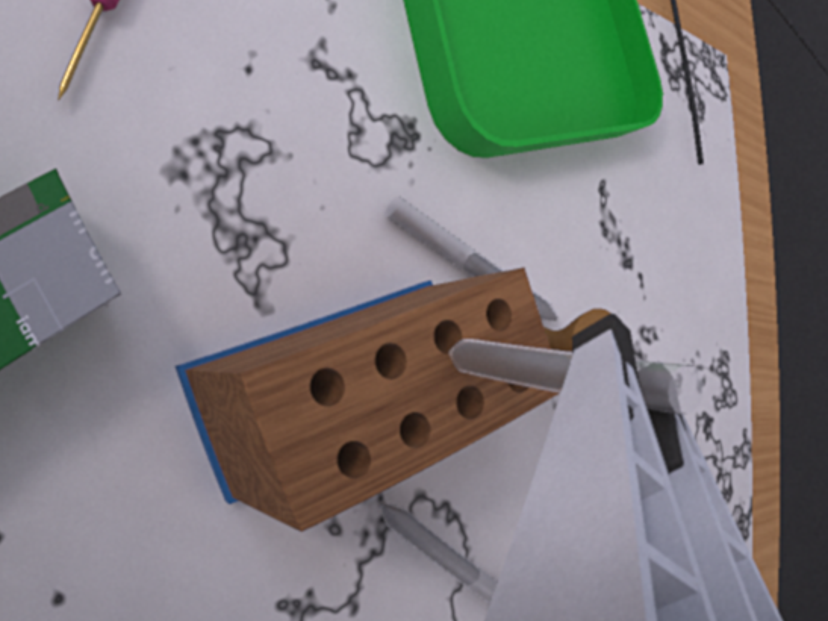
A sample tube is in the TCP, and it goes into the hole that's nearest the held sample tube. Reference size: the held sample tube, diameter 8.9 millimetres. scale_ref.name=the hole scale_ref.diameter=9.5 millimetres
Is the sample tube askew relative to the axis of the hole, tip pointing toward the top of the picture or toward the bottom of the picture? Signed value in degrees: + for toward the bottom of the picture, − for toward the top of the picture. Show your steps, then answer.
Tip at [452, 353]
50 mm back along its center line: [564, 372]
If it were straight, that would be at [586, 343]
The difference has a component of 26.6 px toward the bottom of the picture
At about 4.61 px/mm, that's 26.6 / 4.61 = 5.8 mm
Its rear end leans asin(5.8 / 50) = 7° that way, so its tip points toward the top of the picture
Answer: -7
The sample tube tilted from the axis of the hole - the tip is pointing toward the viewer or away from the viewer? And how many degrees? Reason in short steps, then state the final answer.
Tip at [452, 353]
50 mm back along its center line: [564, 372]
If it were straight, that would be at [586, 343]
The difference has a component of 22.0 px toward the viewer
At about 3.31 px/mm, that's 22.0 / 3.31 = 6.6 mm
Its rear end leans asin(6.6 / 50) = 8° that way, so its tip points away from the viewer
Answer: away, 8°
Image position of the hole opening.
[448, 337]
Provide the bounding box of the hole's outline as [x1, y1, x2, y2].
[433, 319, 462, 354]
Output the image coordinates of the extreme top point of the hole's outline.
[446, 319]
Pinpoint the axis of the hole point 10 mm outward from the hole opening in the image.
[470, 335]
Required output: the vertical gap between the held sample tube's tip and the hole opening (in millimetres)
0.3 mm
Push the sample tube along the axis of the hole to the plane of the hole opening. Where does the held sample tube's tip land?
[452, 353]
